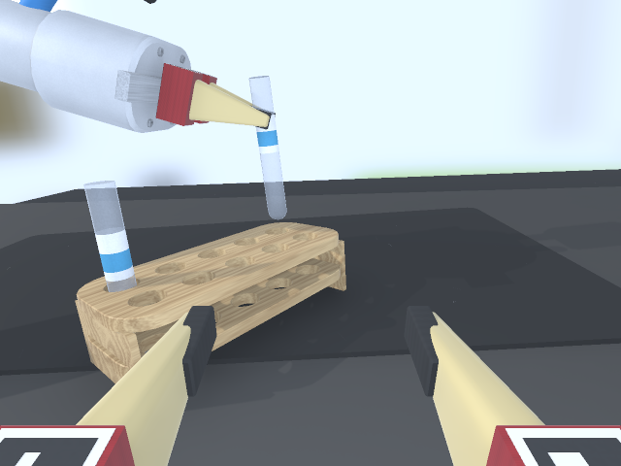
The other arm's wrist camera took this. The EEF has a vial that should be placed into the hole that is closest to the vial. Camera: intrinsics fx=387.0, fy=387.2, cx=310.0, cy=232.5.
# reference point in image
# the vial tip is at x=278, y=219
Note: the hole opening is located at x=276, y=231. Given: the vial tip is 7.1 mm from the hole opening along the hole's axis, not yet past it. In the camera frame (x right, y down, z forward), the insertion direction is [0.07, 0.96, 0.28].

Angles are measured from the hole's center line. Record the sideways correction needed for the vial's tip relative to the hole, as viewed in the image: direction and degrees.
Left, 2°

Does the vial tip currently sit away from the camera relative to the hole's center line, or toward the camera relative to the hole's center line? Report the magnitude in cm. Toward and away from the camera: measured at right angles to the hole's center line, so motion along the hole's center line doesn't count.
Can't tell exactly from this view: somewhere between 0.20 cm away and 1.30 cm away. A closer look or another angle would help.

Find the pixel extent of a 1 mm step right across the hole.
1.5

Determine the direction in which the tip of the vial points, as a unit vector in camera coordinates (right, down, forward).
[0.11, 0.94, 0.31]

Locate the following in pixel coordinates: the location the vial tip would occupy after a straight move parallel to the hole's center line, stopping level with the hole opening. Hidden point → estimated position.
x=279, y=229
